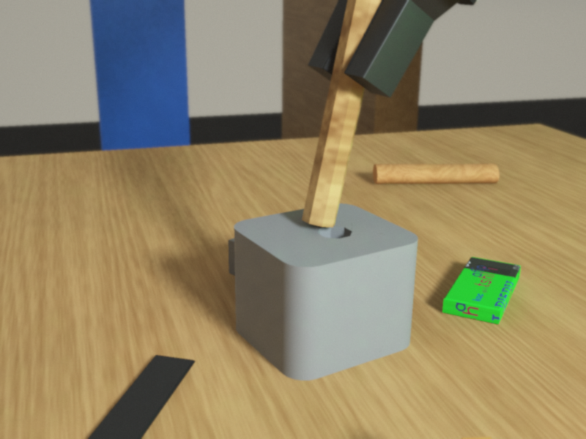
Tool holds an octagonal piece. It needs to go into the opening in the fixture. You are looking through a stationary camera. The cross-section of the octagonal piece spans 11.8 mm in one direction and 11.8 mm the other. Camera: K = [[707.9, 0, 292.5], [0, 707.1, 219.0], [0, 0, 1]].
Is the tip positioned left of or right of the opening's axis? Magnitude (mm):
6 mm left
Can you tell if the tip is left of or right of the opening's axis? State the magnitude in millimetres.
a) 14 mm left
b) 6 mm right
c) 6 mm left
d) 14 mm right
c
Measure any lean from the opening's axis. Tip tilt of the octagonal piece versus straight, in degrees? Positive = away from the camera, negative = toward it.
-9°
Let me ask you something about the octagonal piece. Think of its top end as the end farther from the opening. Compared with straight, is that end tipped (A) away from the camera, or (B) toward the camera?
A
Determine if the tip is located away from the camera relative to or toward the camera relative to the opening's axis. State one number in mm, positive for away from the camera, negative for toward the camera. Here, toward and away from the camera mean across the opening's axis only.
+5
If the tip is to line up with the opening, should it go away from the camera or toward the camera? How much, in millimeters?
5 mm toward
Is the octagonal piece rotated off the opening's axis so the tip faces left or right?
left
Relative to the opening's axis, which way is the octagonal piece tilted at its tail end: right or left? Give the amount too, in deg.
10° right
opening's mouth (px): [334, 232]
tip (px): [318, 222]
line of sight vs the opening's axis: 69°
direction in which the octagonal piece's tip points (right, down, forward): [-0.20, 0.96, 0.20]
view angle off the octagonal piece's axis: 79°
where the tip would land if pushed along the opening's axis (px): [318, 226]
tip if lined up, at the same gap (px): [334, 228]
